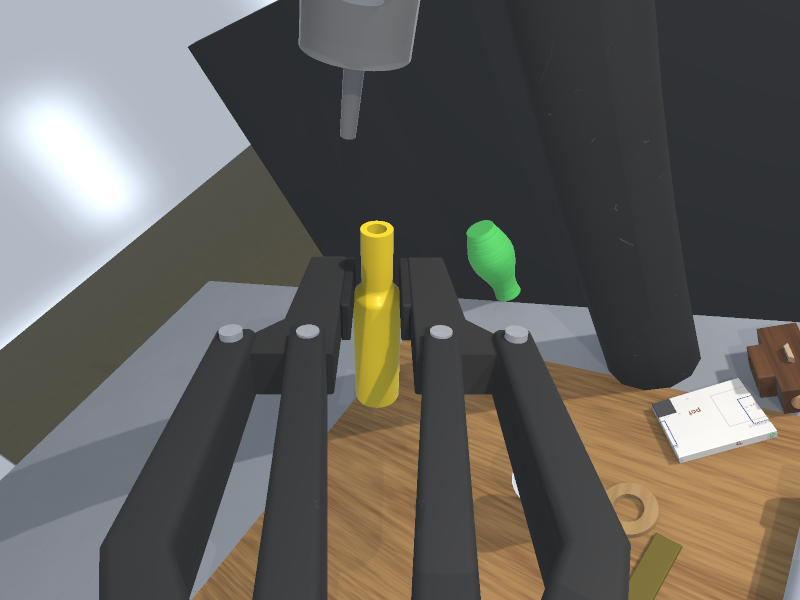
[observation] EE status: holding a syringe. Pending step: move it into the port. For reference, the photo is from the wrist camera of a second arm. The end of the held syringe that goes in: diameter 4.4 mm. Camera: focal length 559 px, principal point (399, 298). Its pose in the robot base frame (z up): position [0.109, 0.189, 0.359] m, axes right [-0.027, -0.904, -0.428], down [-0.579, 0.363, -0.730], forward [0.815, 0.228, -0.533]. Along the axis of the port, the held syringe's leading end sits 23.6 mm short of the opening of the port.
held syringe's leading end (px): (347, 135)
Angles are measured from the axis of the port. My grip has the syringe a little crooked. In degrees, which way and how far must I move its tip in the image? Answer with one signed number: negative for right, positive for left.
-7°
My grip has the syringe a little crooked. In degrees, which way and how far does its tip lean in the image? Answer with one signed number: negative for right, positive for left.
7°
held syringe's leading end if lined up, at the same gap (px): (376, 135)
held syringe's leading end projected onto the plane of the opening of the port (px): (350, 229)
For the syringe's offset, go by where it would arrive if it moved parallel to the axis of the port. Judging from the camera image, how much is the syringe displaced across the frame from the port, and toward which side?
6.4 mm toward the left
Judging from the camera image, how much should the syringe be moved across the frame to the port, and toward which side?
6.4 mm toward the right
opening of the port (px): (376, 228)
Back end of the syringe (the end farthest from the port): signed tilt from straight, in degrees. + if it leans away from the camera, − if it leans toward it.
-5°
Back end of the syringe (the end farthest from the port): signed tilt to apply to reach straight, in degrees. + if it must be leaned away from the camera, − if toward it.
5°
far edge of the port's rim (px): (376, 223)
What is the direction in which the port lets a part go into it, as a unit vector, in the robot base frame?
[0.03, 0.45, -0.89]
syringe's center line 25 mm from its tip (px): (358, 14)
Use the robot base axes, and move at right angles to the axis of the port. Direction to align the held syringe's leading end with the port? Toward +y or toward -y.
-y
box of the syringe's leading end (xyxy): [339, 132, 355, 139]
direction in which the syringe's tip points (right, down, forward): [-0.15, 0.74, 0.65]
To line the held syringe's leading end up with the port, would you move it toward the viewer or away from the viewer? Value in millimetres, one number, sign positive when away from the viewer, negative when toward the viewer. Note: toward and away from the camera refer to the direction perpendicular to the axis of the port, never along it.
0.0
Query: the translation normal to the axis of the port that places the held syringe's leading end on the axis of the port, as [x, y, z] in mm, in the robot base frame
[0.2, -5.7, -2.9]
